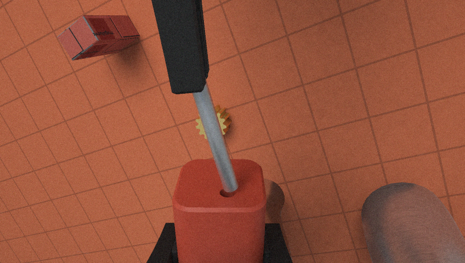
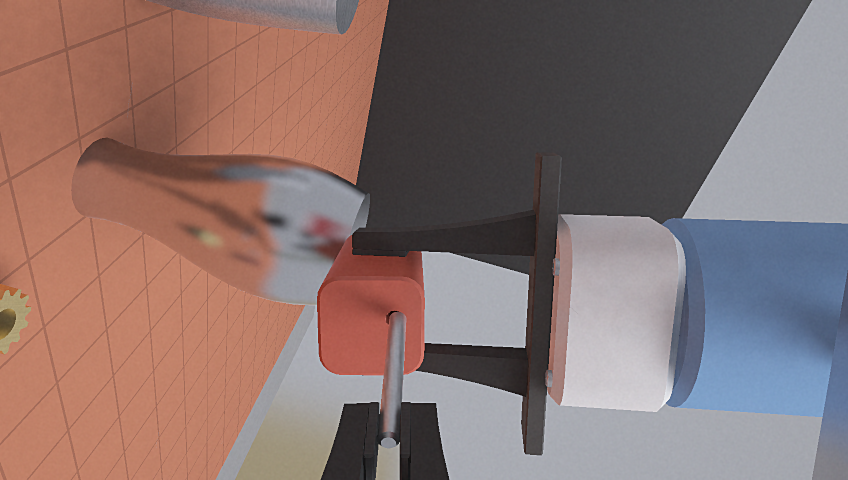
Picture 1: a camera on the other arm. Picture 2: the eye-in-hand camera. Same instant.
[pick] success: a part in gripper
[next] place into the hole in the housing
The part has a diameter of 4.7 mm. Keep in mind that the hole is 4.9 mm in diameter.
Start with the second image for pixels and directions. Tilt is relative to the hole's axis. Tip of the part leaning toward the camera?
Yes
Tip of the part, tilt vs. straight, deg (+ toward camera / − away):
14.8°
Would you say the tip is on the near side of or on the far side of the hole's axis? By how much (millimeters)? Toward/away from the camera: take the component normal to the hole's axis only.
Near side, 1.4 mm
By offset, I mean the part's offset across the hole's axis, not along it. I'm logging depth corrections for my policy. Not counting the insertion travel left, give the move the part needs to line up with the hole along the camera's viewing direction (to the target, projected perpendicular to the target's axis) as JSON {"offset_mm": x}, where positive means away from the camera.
{"offset_mm": 1.4}
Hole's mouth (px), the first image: (227, 192)
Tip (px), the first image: (231, 189)
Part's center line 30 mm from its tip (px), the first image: (203, 100)
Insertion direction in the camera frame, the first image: [0.00, 0.90, 0.43]
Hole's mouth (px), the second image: (394, 319)
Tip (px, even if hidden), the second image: (397, 317)
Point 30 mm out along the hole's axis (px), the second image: (390, 366)
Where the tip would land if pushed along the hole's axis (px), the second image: (398, 314)
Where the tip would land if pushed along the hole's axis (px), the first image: (231, 194)
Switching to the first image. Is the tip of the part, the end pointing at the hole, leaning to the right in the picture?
Yes
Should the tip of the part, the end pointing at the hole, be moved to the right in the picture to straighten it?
No
